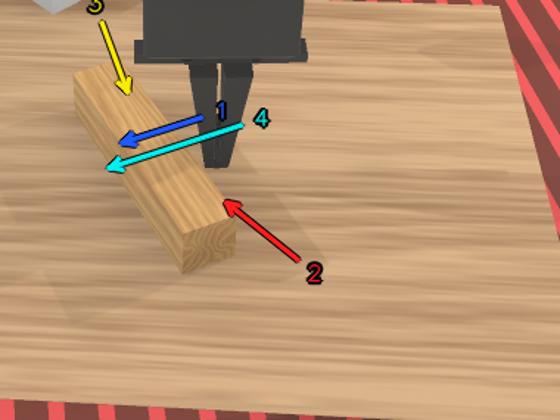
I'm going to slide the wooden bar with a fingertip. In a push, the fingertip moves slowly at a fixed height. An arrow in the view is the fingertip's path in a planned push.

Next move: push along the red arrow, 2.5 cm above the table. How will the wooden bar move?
It slides along with almost no turn.
